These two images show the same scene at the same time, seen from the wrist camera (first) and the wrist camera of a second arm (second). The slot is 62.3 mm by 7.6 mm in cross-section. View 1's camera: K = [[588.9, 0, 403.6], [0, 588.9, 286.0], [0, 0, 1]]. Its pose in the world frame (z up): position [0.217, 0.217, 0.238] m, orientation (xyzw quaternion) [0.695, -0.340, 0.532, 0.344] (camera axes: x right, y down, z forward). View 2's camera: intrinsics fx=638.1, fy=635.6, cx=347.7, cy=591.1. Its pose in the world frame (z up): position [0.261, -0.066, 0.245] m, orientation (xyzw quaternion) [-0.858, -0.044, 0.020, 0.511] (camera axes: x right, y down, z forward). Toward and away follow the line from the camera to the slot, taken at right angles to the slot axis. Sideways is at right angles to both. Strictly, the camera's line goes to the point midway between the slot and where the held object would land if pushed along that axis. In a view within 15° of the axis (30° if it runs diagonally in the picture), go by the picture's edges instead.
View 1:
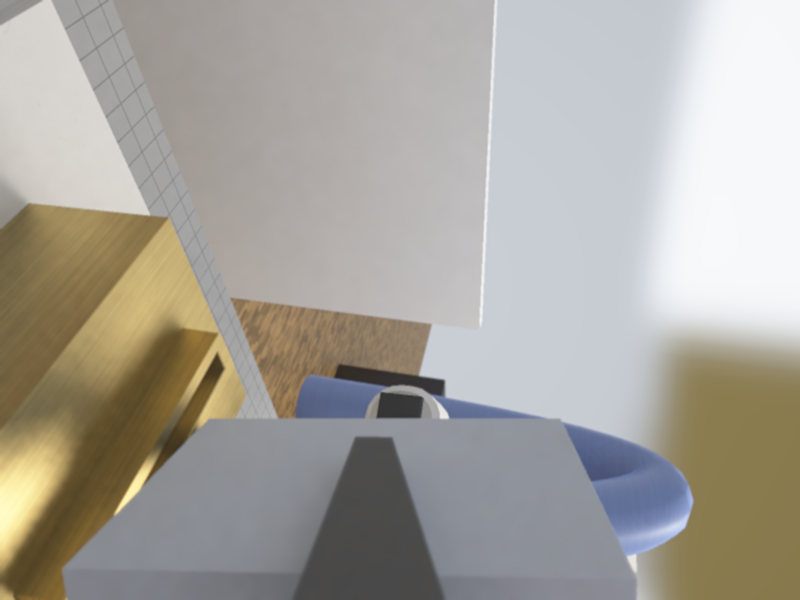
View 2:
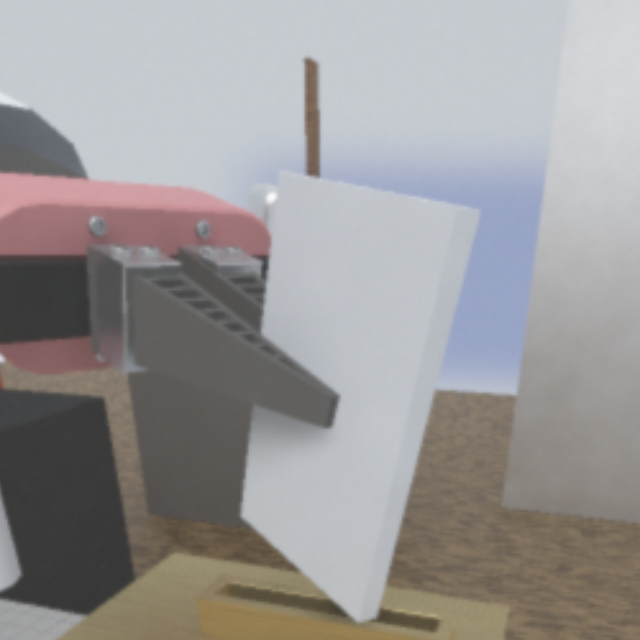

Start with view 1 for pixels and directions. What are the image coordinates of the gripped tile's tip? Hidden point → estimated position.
[153, 488]

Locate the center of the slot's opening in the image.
[165, 462]

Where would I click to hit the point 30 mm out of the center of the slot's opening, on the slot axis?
[282, 485]

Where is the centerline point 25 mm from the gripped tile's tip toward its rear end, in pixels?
[268, 489]

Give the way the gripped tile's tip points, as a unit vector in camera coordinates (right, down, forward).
[-1.00, 0.02, 0.07]

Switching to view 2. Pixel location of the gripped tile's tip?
[302, 562]

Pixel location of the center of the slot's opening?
[324, 605]

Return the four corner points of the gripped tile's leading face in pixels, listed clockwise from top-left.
[240, 516], [257, 514], [376, 618], [358, 623]

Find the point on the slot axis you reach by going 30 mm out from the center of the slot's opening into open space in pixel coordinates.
[323, 500]

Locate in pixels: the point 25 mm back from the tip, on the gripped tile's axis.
[316, 480]

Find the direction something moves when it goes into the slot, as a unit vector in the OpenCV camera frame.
[-0.01, 0.88, 0.48]

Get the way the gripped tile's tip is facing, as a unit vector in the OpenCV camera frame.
[-0.19, 0.84, 0.52]

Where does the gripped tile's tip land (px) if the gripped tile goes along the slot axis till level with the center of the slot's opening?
[302, 583]

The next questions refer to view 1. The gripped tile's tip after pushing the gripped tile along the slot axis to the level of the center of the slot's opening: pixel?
[126, 482]

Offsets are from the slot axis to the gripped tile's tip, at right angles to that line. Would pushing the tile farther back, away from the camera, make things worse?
No

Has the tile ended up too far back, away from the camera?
No

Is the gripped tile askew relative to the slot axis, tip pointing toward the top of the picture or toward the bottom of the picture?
Down

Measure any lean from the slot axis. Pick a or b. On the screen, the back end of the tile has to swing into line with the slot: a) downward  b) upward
a

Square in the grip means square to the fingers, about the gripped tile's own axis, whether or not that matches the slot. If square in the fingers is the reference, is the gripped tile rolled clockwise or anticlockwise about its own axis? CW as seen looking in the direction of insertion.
Clockwise

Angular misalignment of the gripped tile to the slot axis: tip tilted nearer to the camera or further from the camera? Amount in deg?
4 degrees nearer

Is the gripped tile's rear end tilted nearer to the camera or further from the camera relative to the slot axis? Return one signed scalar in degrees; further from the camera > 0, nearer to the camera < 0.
4

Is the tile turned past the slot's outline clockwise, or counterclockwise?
clockwise

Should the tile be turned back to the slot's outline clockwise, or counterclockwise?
counterclockwise

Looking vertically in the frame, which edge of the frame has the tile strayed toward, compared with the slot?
The bottom edge

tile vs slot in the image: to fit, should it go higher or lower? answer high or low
high

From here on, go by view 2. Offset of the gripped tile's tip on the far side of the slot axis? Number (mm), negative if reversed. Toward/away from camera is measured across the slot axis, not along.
13

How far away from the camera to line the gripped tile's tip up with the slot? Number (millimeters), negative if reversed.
-13
